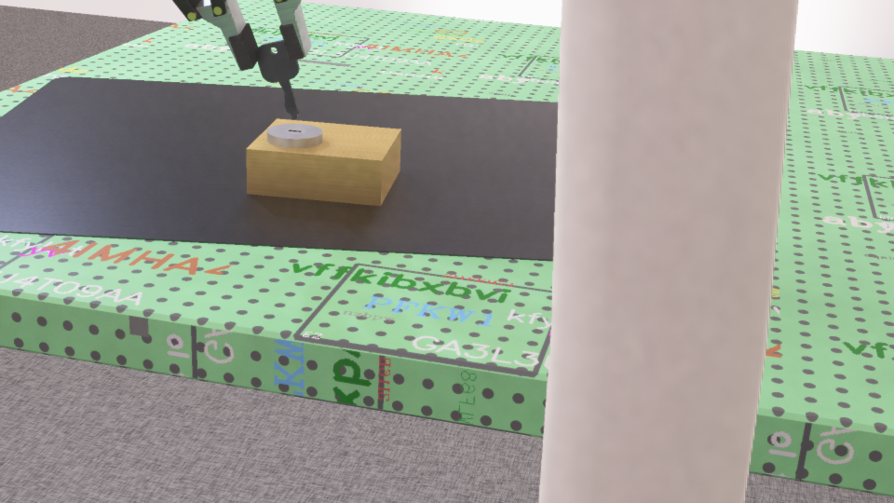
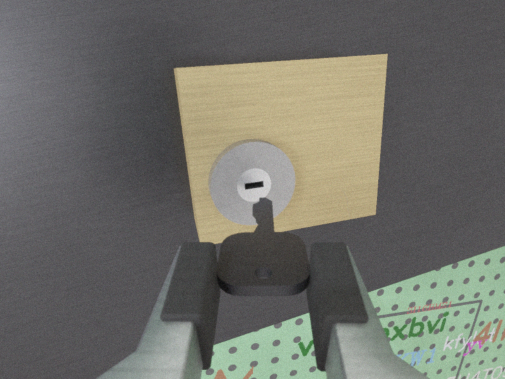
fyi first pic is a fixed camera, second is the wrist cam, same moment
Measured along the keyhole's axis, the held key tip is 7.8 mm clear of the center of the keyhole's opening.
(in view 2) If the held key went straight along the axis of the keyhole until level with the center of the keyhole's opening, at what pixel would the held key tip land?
(256, 192)
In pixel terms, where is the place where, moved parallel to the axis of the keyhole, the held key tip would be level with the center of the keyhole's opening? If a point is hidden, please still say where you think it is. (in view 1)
(294, 132)
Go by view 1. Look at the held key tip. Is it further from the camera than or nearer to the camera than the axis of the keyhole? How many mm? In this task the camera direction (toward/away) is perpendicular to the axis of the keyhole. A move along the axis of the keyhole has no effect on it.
2.8 mm nearer
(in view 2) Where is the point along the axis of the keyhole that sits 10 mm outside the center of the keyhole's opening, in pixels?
(261, 194)
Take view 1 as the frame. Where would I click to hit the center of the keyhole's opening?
(294, 131)
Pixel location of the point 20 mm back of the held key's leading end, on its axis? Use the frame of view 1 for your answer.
(284, 84)
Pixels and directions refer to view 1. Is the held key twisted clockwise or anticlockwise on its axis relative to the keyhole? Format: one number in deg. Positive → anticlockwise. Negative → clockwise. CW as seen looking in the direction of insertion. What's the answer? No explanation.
-2
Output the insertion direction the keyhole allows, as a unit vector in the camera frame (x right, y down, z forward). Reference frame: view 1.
[-0.05, 0.93, 0.37]
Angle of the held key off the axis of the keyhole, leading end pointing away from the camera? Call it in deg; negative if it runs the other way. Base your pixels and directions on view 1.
0
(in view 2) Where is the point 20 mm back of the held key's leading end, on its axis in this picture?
(262, 231)
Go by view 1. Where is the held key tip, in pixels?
(294, 118)
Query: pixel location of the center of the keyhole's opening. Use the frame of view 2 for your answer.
(254, 185)
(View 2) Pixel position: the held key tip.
(262, 199)
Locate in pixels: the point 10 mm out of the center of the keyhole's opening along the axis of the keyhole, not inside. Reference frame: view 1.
(295, 113)
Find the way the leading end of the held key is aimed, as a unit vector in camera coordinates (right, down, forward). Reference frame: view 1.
[0.23, 0.89, 0.39]
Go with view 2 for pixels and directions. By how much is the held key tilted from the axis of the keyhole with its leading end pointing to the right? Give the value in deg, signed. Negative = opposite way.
16
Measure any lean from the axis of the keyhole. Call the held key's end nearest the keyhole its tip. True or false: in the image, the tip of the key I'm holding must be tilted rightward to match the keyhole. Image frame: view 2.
False
